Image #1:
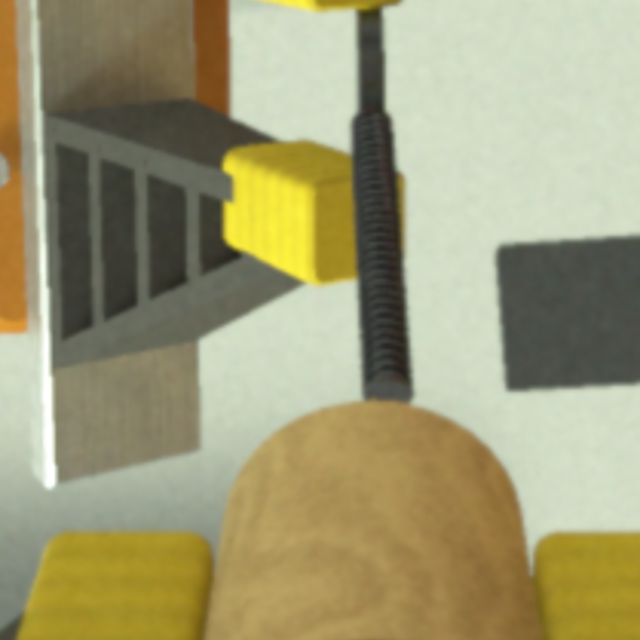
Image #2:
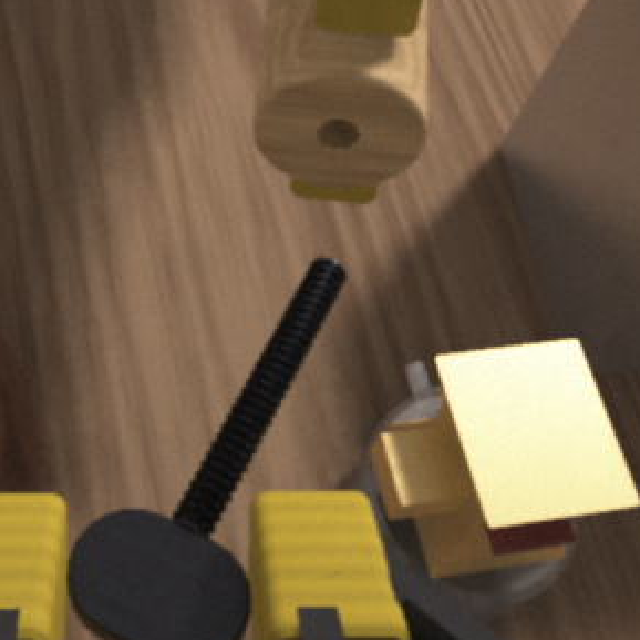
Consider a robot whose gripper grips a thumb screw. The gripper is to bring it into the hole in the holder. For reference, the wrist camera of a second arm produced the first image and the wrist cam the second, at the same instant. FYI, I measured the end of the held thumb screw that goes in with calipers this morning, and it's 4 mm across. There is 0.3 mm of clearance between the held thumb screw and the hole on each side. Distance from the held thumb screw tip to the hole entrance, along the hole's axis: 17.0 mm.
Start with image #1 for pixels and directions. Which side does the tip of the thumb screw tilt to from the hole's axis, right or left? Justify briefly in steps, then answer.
Tip at (388, 397)
30 mm back along its center line: (372, 135)
If it were straight, that would be at (385, 233)
The difference has a component of 12.0 px left
At about 11.14 px/mm, that's 12.0 / 11.14 = 1.1 mm
Its tail end leans asin(1.1 / 30) = 2° that way, so its tip points right
Answer: right

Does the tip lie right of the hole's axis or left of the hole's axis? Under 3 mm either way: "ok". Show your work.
Tip at (388, 397), hole at (373, 529)
Gap along the axis ≈ 17.0 mm
Pushed straight in, it lands at (390, 531)
Its miss has a component of 17.3 px right
Scale that way ≈ 15.79 px/mm
Offset = 17.3 / 15.79 = 1.1 mm
Answer: ok

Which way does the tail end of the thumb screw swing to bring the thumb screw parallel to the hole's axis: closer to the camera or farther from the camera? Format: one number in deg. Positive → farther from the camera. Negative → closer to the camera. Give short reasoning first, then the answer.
Tip at (388, 397)
30 mm back along its center line: (372, 135)
If it were straight, that would be at (385, 233)
The difference has a component of 105.0 px closer to the camera
At about 10.36 px/mm, that's 105.0 / 10.36 = 10.1 mm
Its tail end leans asin(10.1 / 30) = 20° that way, so its tip points farther from the camera
Answer: 20

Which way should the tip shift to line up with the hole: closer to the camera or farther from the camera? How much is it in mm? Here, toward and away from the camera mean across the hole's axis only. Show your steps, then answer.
Image #1: tip at (388, 397), hole at (373, 529)
Image #2: tip at (329, 269), hole at (338, 135)
Let g be the gap along the axis, d the offset away from image #1's camera, and s the offset to the right in image #1
s ≈ 1.1 mm
In image #1 it looks 9.4 mm out along the axis: 0.56 g - 0.83 d + 0.01 s = 9.4
In image #2 it looks 13.4 mm out along the axis: 0.75 g + 0.06 d + 0.66 s = 13.4
Solving: g = 16.9 mm, d = 0.1 mm
Answer: closer, 0.1 mm
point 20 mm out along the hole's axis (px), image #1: (373, 376)
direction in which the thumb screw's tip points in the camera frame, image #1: [0.04, 0.61, -0.79]
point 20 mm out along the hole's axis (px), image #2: (328, 288)
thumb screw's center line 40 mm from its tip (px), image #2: (141, 620)
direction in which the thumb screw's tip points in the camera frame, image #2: [0.46, -0.67, 0.58]
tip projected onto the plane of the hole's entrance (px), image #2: (337, 142)
